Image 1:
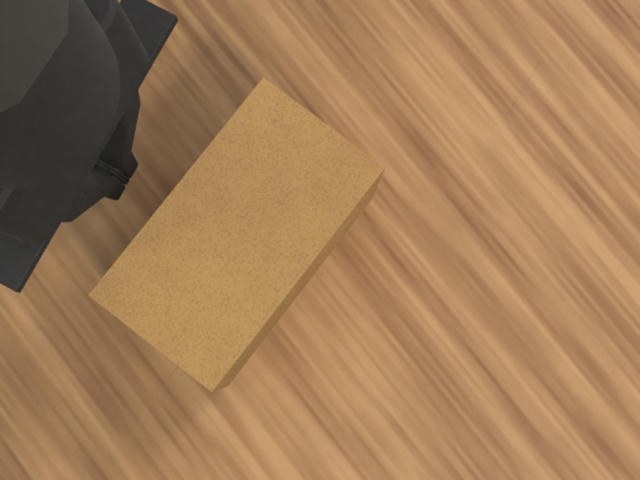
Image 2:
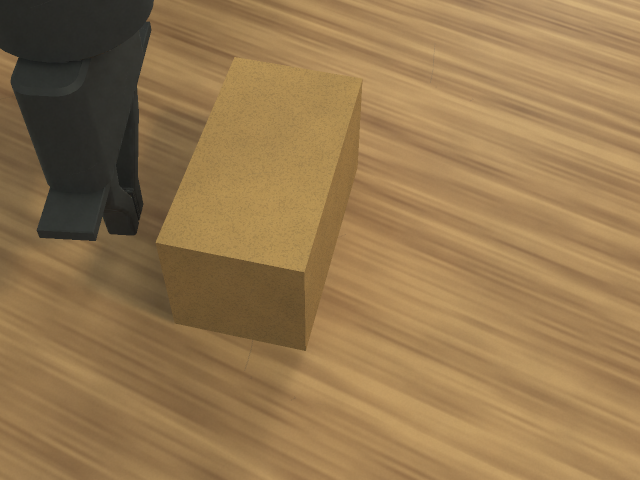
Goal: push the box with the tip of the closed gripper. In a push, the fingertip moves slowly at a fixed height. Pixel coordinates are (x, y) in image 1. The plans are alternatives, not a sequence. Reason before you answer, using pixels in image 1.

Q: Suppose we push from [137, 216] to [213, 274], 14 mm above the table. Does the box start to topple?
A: Center of mass: [244, 241]
The push is 14 mm up, and the edge of the base is 34 mm past the center of mass.
Tipping takes table friction over about 2.4, and most tables have less.
Answer: No

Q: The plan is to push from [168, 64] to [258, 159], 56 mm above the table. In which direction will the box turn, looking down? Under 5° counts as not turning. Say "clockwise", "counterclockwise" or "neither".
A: Center of mass: [244, 241]
Looking along the push, its line passes 27 mm left of the center of mass.
Pushing on the left turns it clockwise.
Answer: clockwise

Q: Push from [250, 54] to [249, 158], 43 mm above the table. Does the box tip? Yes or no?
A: Center of mass: [244, 241]
The push is 43 mm up, and the edge of the base is 37 mm past the center of mass.
Tipping takes table friction over about 0.9, and most tables have less.
Answer: No
